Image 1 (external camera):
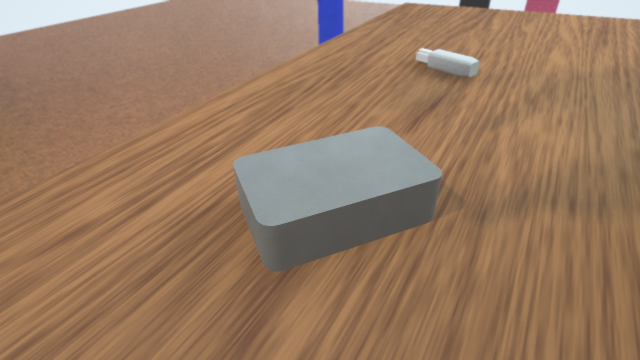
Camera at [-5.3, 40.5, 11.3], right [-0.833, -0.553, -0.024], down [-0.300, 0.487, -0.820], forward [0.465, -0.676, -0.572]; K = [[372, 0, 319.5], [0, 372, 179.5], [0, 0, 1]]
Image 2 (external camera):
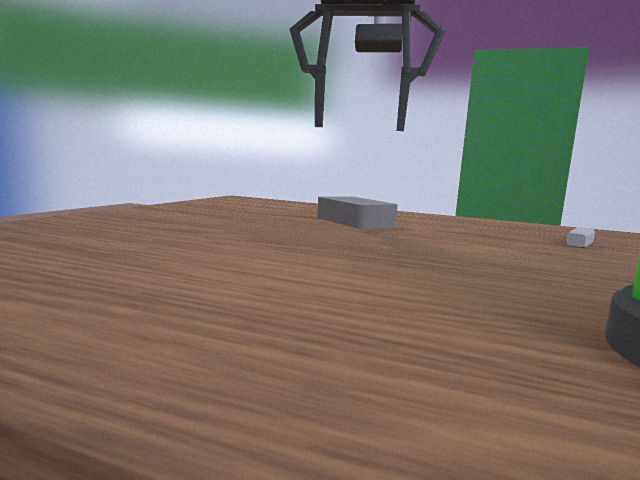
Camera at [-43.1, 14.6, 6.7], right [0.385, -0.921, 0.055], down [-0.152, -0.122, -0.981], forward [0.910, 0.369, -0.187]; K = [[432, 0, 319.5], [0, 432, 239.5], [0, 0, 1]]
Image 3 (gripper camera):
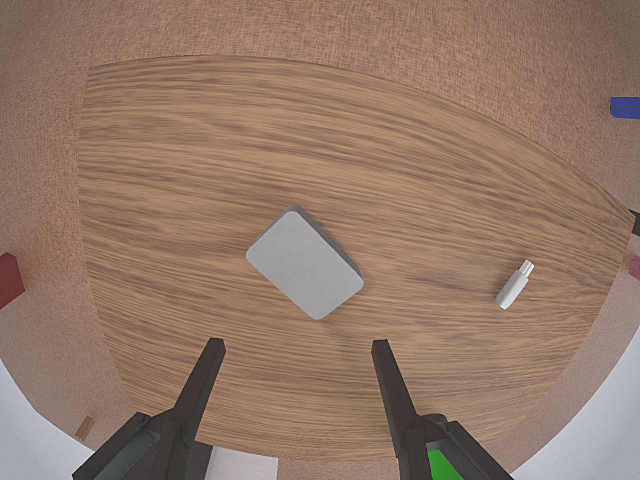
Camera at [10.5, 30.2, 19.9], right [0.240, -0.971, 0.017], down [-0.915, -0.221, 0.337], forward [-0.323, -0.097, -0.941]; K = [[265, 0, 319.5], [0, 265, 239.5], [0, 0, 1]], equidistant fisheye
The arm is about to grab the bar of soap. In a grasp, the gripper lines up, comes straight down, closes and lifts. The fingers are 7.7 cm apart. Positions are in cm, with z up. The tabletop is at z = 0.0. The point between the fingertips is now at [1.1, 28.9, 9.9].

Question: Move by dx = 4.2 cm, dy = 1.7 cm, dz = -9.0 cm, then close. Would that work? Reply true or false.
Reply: false

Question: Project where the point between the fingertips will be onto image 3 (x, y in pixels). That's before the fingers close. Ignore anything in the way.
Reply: [293, 217]

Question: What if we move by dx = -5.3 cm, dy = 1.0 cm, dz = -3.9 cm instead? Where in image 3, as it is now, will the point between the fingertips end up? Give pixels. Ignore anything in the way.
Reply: [272, 359]

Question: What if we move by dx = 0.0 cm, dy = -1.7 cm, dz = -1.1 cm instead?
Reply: [328, 340]

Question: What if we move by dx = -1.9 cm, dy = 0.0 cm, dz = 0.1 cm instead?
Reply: [290, 373]

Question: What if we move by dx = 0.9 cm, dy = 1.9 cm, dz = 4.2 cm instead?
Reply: [244, 397]

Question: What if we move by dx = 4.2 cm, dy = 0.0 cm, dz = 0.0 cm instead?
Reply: [316, 278]

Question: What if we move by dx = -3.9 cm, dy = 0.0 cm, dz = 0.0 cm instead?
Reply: [284, 392]

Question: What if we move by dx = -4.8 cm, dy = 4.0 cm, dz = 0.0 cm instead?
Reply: [218, 386]
